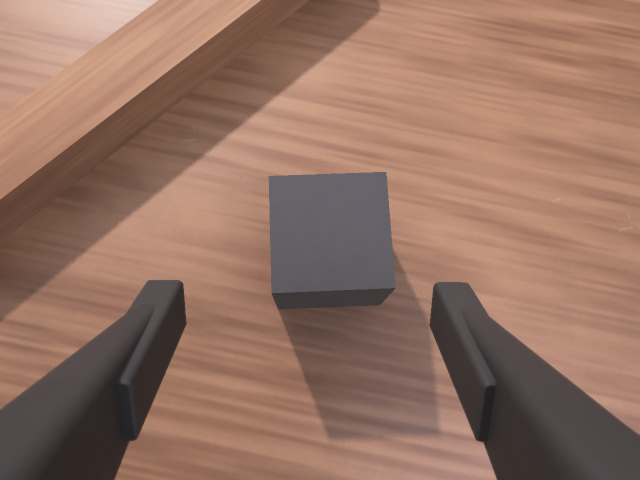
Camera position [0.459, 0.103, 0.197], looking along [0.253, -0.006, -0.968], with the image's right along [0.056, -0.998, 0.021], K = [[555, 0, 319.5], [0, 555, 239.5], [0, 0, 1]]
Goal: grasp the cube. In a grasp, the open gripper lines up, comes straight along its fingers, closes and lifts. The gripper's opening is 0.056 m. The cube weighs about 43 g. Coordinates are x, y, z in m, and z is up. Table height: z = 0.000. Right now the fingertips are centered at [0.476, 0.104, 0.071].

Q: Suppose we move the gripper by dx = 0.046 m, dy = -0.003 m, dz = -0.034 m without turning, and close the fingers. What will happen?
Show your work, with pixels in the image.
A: Open fingertips: [236, 169] and [418, 171]
Their height above the table: 0.037 m
Way in: clear.
The fingers overlap it by 0.003 m from their tips.
Width at the pads: 0.036 m
Once gripped, the pads press on it head-on.
Weight: about 43 g
Center of mass: [328, 245]
The pads can hold that.
Answer: It's held firmly, and lifts cleanly.

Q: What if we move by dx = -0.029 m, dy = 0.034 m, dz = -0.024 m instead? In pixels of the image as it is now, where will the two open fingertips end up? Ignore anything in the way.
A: [60, 422] and [280, 423]

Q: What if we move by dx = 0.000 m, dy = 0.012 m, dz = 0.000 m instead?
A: [131, 300] and [377, 302]

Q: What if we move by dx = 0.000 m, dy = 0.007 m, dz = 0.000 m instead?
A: [153, 301] and [399, 303]

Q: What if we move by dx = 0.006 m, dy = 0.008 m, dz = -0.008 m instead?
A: [164, 281] and [392, 282]
